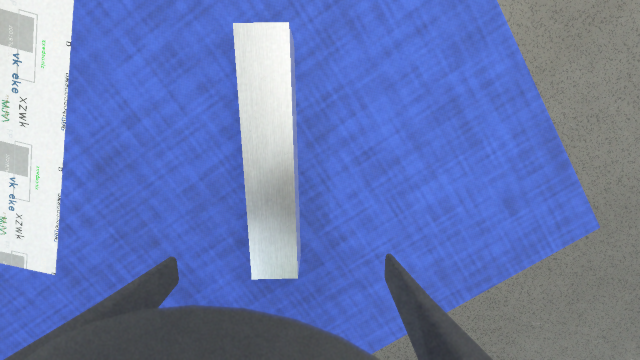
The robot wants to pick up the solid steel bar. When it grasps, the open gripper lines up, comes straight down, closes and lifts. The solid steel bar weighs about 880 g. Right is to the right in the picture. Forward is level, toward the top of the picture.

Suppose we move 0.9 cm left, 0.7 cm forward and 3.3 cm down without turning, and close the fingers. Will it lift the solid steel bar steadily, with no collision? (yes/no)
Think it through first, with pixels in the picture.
Open fingertips: (190, 229) and (356, 227)
Their height above the table: 2.0 cm
Way in: clear.
The fingers overlap it by 0.9 cm from their tips.
Width at the pads: 2.7 cm
Once gripped, the pads press on it head-on.
Weight: about 880 g
Center of mass: (273, 160), 4.2 cm horizontally from the middle of where it's gripped
That's more twist than the pads can resist.
Answer: no
